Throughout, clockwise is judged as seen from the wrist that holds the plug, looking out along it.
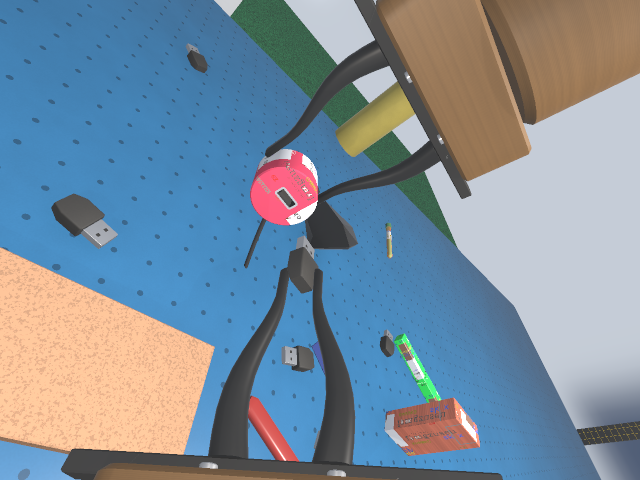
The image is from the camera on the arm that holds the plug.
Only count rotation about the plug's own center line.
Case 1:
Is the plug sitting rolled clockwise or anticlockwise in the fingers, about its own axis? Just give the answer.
anticlockwise
